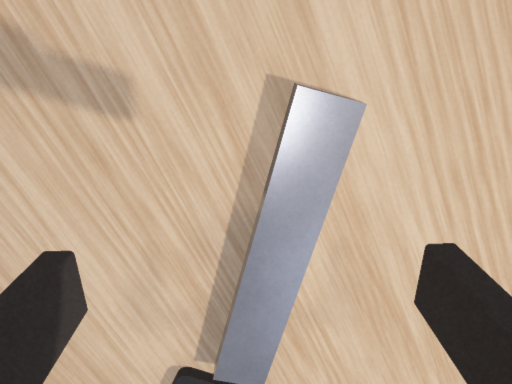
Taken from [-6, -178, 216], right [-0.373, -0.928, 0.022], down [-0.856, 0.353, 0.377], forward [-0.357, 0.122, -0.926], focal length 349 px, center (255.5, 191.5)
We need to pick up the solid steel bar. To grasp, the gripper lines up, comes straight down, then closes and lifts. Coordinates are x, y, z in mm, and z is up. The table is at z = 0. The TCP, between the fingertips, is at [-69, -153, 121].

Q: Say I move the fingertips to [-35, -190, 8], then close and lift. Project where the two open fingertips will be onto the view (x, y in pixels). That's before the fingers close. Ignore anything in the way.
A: [192, 93] and [379, 90]

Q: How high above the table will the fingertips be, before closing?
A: 8 mm

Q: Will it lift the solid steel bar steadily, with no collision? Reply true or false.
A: false
